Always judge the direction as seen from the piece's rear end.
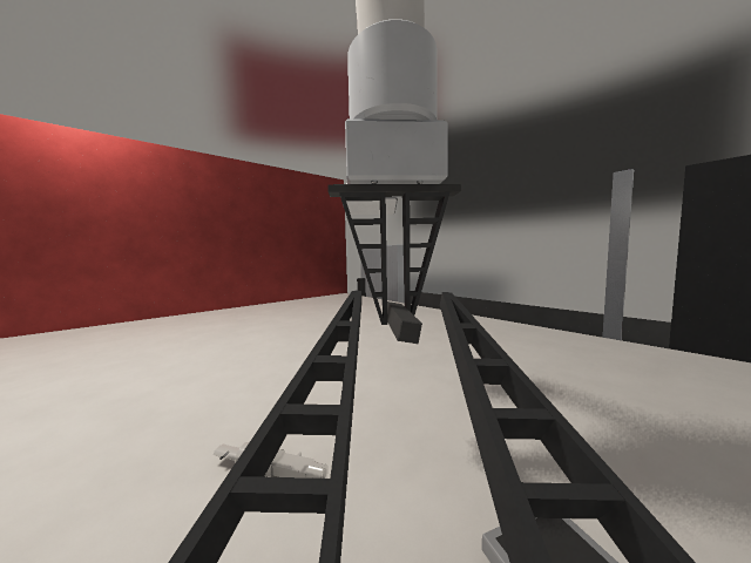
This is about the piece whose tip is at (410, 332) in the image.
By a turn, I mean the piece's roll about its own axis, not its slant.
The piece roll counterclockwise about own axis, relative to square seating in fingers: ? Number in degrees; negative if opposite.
+11.6
